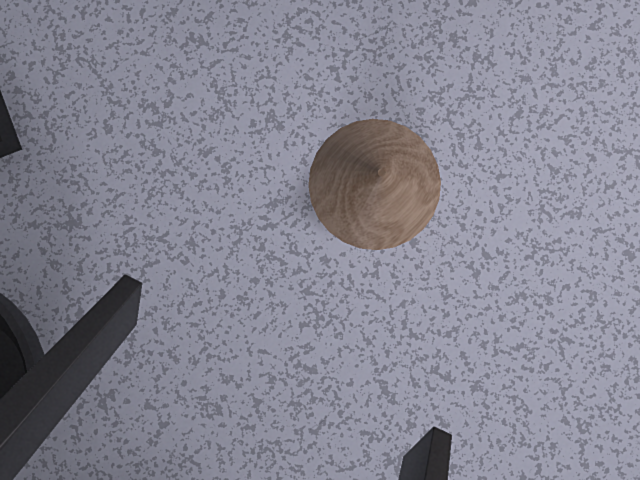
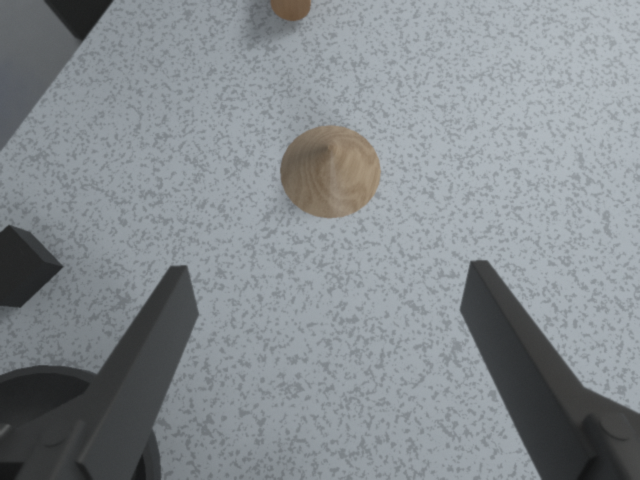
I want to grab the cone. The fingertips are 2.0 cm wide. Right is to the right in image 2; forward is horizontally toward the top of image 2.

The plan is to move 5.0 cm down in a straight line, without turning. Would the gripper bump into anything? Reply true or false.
false
